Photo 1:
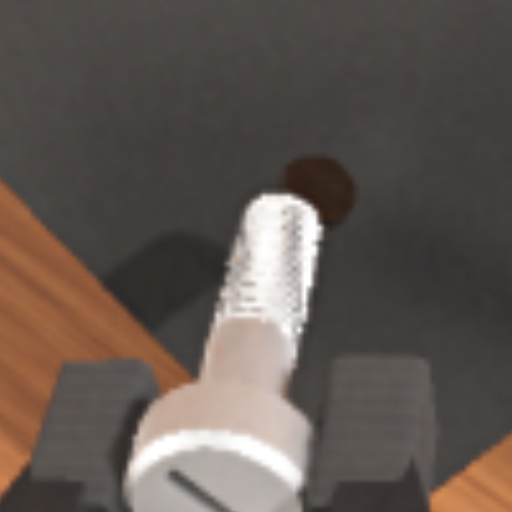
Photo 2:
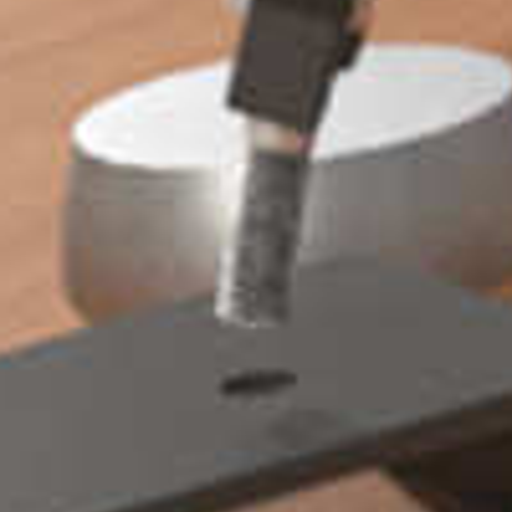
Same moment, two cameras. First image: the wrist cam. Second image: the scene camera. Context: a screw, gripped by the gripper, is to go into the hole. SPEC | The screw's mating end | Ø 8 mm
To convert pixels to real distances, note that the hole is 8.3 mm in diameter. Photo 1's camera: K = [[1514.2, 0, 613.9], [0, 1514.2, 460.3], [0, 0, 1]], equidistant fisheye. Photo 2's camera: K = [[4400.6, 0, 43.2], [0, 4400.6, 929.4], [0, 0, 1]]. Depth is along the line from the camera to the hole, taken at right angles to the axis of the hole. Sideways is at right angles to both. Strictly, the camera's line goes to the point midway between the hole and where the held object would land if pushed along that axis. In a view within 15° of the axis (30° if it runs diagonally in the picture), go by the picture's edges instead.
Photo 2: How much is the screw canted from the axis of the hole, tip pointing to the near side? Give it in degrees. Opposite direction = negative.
-0.5
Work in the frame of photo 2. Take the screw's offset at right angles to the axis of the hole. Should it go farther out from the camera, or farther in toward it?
Farther out from the camera, 2 mm.
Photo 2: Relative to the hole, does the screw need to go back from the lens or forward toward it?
Back from the lens, 2 mm.
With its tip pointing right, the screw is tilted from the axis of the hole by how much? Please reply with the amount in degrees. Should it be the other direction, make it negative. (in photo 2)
-14.9
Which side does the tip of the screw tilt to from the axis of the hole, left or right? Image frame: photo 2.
left
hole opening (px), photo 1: (315, 193)
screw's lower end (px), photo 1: (280, 226)
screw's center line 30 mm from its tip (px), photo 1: (234, 429)
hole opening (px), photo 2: (257, 383)
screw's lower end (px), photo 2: (253, 319)
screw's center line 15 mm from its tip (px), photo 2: (273, 181)
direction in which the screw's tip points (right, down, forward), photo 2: [-0.12, 0.90, 0.42]
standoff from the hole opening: 8 mm
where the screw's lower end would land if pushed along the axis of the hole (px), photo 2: (262, 388)
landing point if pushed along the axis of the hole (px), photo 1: (295, 202)
